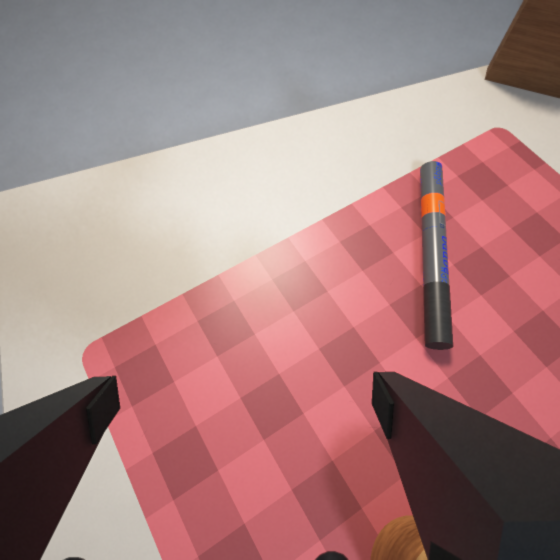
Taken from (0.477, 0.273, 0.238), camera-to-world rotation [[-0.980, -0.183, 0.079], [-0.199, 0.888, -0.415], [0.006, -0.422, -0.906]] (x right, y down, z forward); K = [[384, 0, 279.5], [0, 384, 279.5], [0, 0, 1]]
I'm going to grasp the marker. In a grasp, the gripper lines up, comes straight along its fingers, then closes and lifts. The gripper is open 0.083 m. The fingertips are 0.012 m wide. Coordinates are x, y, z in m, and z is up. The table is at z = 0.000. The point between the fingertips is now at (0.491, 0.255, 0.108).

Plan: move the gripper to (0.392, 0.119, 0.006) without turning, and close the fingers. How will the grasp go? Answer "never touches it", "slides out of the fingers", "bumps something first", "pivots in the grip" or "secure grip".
secure grip

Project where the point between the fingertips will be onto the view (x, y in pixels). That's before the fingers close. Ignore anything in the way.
(441, 246)

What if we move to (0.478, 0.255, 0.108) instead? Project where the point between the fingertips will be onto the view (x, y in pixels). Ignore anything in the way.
(283, 397)

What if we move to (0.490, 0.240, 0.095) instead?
(260, 355)

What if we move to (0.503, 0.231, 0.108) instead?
(229, 314)

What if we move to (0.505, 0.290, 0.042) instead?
(208, 484)

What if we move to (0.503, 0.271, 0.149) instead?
(159, 422)

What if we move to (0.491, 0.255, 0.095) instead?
(248, 395)

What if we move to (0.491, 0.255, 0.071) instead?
(252, 404)

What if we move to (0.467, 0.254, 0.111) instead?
(320, 398)
